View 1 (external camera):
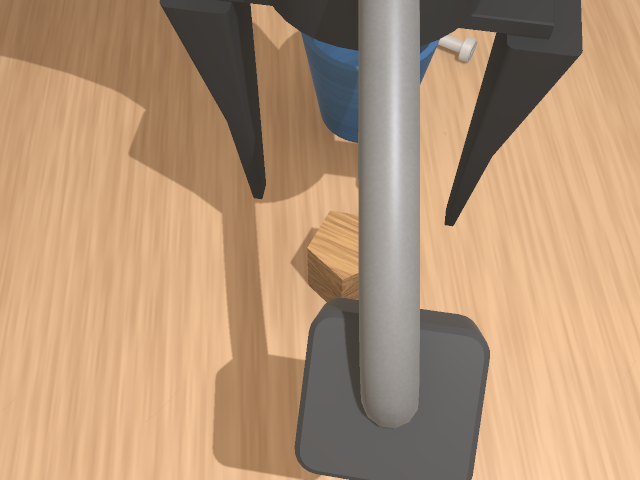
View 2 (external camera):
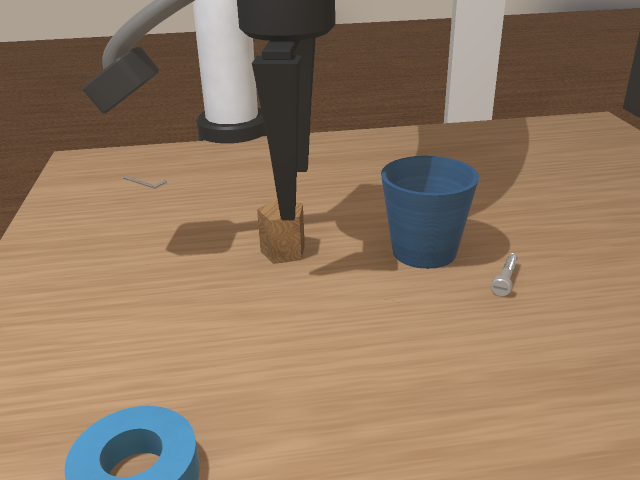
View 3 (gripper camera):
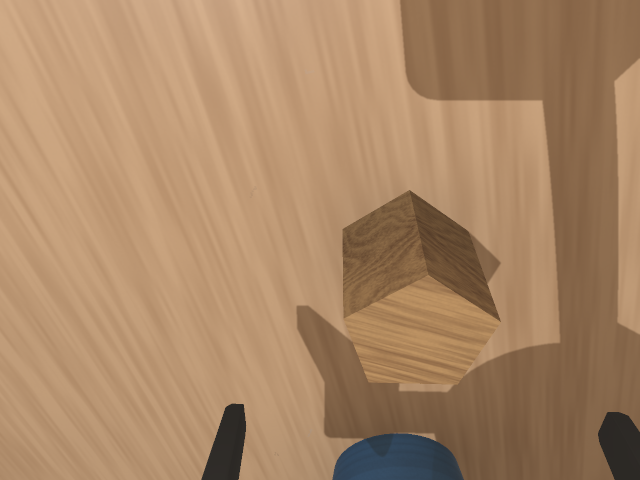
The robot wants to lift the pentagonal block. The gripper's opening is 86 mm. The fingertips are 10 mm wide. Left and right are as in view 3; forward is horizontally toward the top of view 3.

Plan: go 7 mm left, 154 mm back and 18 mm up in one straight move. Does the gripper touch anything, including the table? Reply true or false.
true
